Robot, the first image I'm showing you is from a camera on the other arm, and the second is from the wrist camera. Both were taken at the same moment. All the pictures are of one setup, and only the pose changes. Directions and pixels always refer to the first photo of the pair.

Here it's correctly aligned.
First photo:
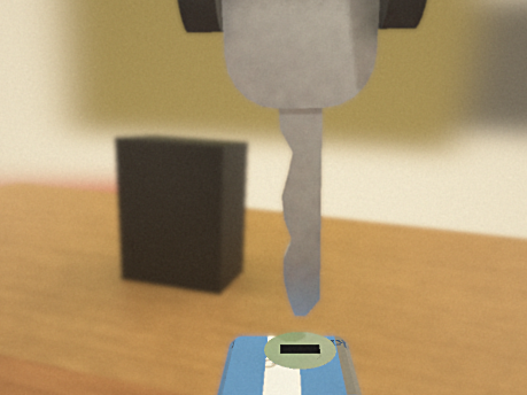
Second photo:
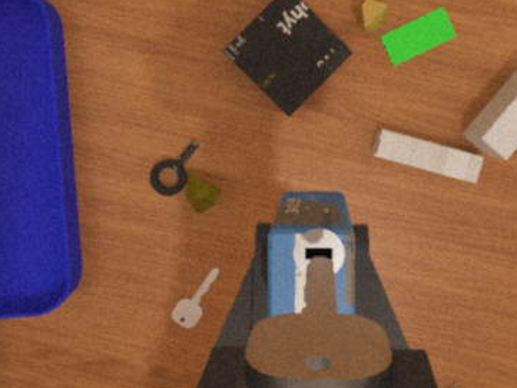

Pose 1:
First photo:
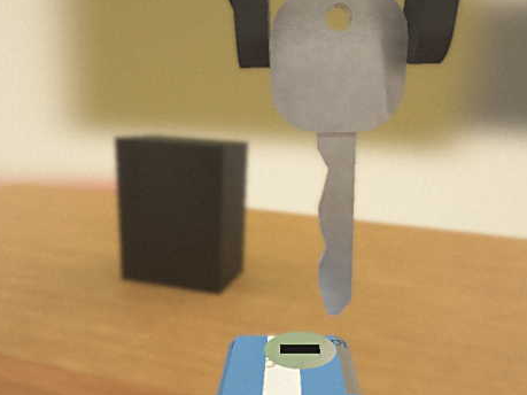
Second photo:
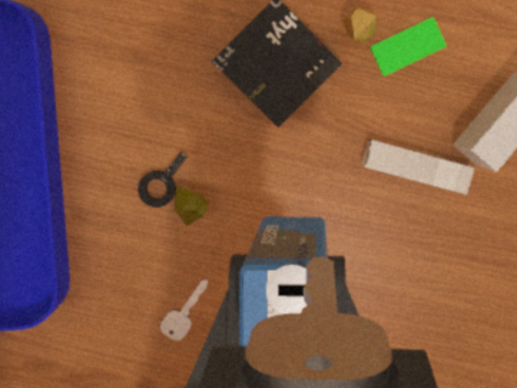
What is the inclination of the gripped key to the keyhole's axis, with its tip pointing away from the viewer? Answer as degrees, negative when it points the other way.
0.1
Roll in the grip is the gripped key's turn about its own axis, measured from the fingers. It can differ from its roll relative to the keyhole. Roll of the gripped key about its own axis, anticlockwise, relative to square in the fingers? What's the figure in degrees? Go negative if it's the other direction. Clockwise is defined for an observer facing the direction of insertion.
0.0
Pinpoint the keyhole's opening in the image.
(300, 349)
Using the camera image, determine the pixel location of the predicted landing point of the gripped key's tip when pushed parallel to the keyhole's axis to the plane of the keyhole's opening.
(332, 327)

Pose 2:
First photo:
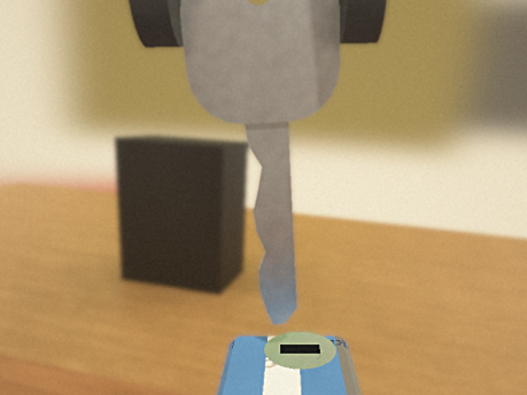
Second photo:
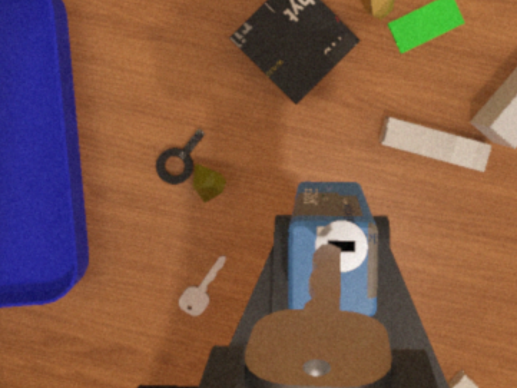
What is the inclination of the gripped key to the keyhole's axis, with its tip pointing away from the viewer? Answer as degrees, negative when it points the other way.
2.8
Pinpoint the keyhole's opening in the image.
(300, 349)
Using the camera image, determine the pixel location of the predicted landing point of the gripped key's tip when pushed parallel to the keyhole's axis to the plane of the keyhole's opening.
(279, 346)

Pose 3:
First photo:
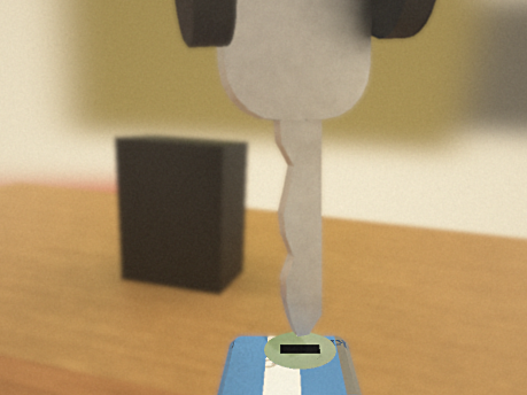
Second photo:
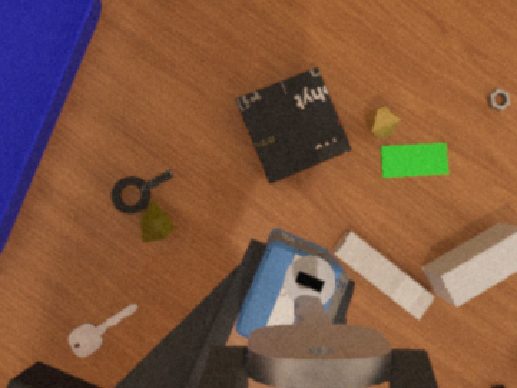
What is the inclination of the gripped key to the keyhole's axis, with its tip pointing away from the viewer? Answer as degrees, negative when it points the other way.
-1.1
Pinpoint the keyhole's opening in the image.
(300, 349)
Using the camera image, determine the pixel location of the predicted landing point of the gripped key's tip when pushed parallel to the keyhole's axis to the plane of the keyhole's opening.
(300, 361)

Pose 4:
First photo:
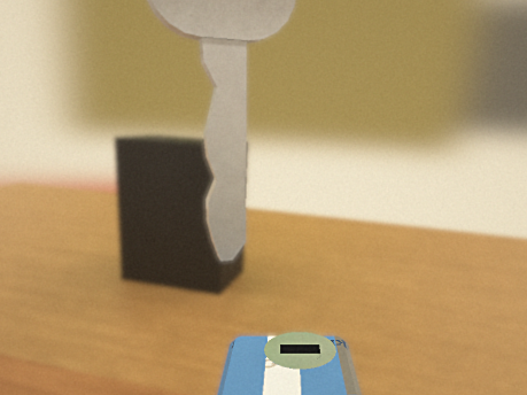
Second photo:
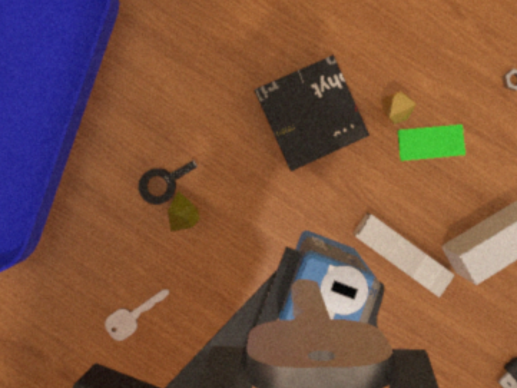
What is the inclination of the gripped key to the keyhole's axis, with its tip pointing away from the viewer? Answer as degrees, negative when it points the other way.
0.1
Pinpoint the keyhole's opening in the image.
(300, 349)
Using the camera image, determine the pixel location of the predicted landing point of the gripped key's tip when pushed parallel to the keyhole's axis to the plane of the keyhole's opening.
(229, 347)
